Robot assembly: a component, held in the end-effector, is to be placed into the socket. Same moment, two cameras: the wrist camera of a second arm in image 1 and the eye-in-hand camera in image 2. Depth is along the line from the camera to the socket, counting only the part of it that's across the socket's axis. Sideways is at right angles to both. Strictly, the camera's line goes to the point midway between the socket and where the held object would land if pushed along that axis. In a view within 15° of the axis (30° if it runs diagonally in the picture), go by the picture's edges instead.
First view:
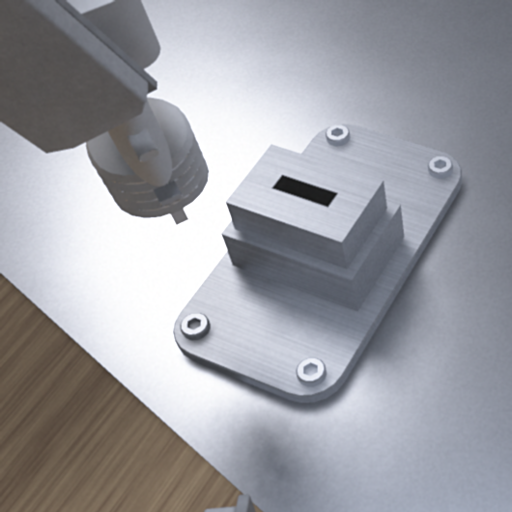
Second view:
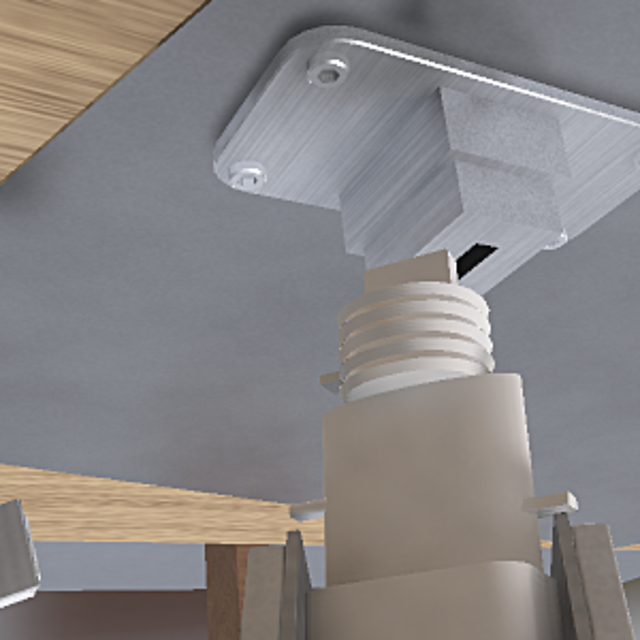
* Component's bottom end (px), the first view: (172, 202)
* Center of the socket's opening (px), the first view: (304, 190)
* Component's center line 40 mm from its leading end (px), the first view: (78, 20)
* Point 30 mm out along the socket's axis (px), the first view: (274, 65)
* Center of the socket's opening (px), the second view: (463, 265)
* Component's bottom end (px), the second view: (409, 263)
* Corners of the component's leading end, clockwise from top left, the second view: (366, 270), (445, 248), (453, 257), (374, 278)
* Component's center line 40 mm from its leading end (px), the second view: (432, 605)
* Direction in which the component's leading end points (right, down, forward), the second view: [-0.06, -0.89, 0.46]
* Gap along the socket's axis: 10.0 mm
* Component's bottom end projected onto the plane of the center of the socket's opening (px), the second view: (399, 192)
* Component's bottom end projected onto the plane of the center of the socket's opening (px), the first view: (187, 239)

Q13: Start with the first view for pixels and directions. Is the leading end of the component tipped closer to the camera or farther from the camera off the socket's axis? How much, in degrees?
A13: Farther, 3°

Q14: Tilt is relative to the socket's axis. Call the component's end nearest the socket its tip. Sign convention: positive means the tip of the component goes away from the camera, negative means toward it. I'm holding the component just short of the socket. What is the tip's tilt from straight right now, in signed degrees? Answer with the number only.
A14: 3

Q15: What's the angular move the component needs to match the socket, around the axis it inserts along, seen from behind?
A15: 35 degrees counterclockwise

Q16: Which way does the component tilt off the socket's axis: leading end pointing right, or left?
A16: Right

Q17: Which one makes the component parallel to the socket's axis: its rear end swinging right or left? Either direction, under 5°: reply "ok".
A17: ok

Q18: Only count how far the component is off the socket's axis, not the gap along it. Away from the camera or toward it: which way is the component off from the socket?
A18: toward

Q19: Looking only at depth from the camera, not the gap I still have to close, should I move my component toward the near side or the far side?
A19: Toward the far side.

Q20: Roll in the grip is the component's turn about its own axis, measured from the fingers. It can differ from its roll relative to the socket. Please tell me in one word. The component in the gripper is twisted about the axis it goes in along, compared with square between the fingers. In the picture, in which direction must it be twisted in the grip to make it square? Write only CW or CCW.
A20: CW

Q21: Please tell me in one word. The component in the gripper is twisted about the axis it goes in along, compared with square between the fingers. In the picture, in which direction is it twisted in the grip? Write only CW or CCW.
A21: CCW

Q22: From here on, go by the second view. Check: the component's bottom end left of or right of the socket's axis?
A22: Left
